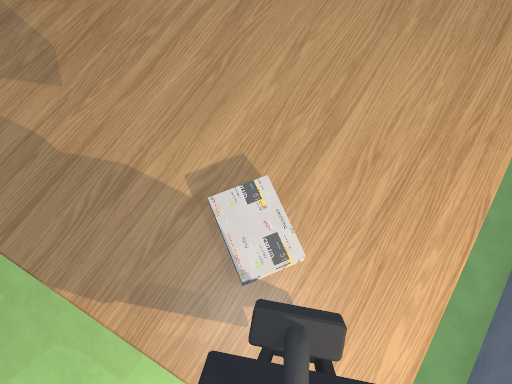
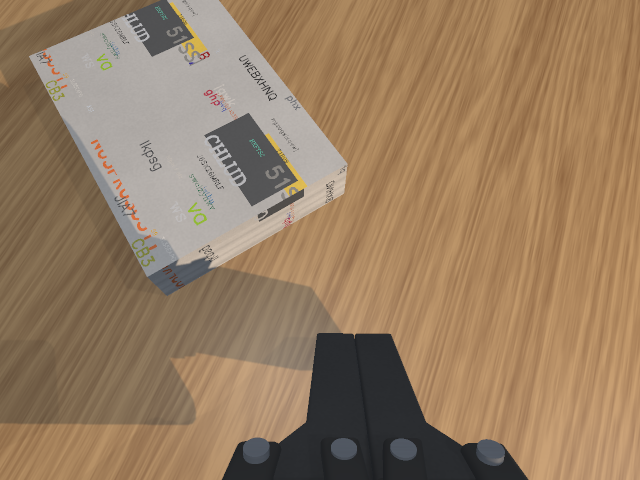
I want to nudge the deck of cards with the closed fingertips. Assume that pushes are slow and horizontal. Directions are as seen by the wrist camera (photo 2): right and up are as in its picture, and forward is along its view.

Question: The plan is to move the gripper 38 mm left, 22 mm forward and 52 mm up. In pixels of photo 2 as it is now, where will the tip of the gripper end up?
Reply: [226, 176]

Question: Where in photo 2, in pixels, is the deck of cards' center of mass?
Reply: [187, 125]

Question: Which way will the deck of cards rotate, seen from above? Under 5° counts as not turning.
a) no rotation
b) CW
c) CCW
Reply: a
